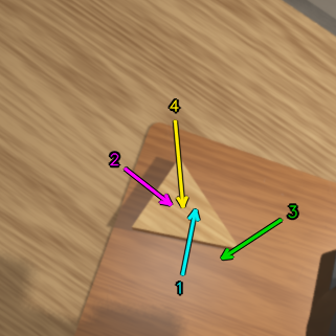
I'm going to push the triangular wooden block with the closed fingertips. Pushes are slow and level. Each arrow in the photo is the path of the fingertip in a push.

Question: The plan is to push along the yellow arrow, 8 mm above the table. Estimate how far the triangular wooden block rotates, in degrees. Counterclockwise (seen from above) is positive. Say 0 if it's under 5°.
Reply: 0
